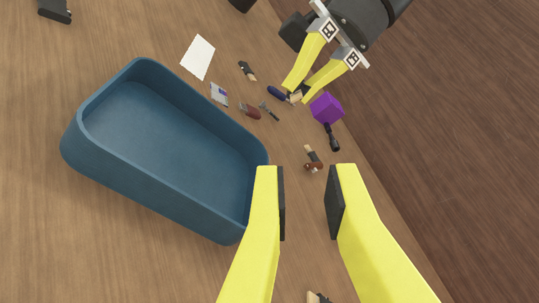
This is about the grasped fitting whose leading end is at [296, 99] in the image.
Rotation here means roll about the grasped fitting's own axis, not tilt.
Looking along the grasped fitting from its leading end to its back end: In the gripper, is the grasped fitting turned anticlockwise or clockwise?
Clockwise
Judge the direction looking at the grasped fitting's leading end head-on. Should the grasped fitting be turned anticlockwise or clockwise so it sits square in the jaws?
Anticlockwise
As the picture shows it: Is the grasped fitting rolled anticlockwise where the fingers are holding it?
No
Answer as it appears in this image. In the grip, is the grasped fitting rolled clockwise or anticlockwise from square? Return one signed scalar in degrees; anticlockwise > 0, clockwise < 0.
-12
